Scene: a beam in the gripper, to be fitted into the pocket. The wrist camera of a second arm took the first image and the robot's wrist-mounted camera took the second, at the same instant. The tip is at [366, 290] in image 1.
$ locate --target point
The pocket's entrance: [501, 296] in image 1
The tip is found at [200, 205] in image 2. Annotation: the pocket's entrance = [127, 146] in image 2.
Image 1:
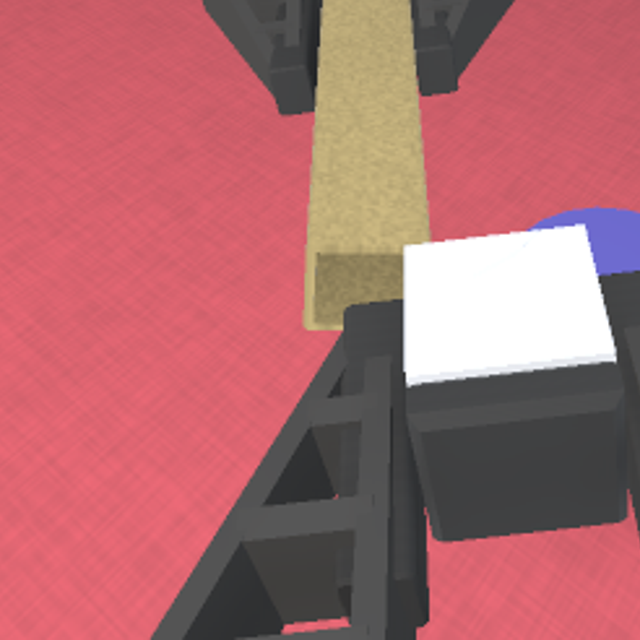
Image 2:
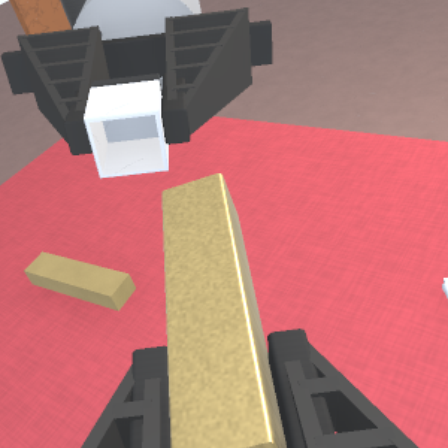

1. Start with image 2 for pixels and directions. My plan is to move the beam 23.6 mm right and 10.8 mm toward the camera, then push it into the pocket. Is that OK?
Not yet. That move goes the wrong way. Swing the beam's rear end 2° away from the camera, pivoting on its tip. Turn it 13° clockwise, as seen from its rear end. Move the beam 23.6 mm left and 10.8 mm toward the camera. Then push it straight in.
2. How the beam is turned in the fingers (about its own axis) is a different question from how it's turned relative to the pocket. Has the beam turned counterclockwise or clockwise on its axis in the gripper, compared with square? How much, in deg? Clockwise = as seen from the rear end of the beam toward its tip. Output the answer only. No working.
Counterclockwise, 13°
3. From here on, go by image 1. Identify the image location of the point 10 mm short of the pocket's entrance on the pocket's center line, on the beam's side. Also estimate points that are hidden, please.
[495, 244]
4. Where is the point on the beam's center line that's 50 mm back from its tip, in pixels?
[364, 103]
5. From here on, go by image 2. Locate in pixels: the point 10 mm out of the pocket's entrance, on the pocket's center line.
[126, 164]
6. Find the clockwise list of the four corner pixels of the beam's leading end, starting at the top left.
[160, 191], [221, 171], [239, 218], [182, 236]
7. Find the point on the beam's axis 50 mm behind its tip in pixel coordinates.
[217, 331]
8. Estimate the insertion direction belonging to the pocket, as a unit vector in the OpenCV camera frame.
[-0.04, -0.63, 0.78]
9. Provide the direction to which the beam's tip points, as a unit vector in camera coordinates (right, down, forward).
[-0.07, -0.60, 0.80]
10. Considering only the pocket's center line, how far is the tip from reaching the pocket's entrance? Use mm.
17.5 mm
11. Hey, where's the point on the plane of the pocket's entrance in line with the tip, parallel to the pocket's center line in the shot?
[198, 172]
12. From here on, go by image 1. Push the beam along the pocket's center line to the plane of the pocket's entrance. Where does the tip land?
[362, 380]
